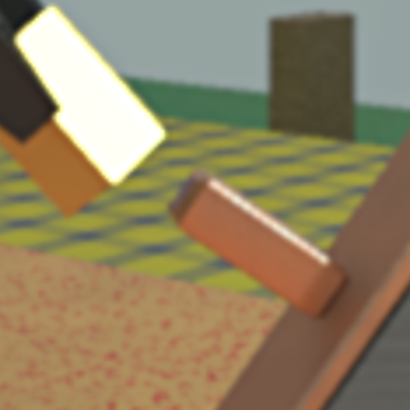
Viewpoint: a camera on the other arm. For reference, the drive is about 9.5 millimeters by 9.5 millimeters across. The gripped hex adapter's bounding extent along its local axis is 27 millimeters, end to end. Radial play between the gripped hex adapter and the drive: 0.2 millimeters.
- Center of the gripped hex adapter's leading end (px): (116, 172)
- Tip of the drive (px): (182, 192)
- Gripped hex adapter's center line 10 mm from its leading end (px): (75, 125)
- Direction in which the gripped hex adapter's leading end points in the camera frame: [0.66, 0.75, 0.05]
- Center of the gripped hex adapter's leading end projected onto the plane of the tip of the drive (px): (172, 210)
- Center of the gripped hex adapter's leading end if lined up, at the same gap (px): (126, 154)

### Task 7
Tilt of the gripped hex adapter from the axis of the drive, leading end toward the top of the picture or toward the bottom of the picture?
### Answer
Down

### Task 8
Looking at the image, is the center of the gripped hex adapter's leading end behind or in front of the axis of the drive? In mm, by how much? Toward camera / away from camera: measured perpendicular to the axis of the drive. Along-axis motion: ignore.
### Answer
Unclear from this view: somewhere between 11.0 mm in front and 2.0 mm behind. I'd look again from closer, or from another side.

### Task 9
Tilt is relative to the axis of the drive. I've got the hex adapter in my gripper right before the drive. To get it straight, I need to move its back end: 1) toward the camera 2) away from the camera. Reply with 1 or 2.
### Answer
1

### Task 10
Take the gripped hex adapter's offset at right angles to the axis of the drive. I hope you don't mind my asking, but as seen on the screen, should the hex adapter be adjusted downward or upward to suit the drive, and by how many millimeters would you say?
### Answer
Upward, 3.3 mm

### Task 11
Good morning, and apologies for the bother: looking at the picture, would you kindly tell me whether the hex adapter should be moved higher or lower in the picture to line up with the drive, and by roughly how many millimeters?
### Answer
Higher, by 3.3 mm
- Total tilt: 14.5 degrees
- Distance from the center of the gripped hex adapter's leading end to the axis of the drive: 3.6 mm
